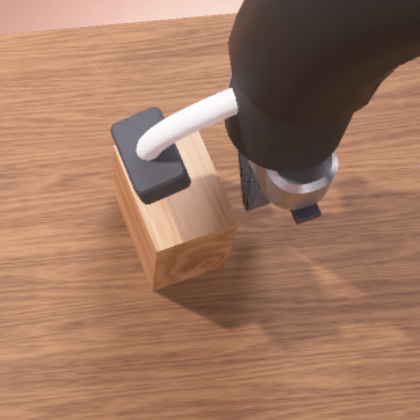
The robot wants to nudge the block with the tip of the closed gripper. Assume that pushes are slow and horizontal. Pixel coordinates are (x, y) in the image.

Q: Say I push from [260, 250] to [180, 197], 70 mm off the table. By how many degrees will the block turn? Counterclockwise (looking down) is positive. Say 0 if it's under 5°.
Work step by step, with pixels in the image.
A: In the image, it goes mostly left.
The center of mass is at [172, 207]. Projected to the push's height, it's at [174, 192].
The push's line passes through the center of mass.
Pushing left, through the center of mass, slides it with almost no turn.
Answer: 0
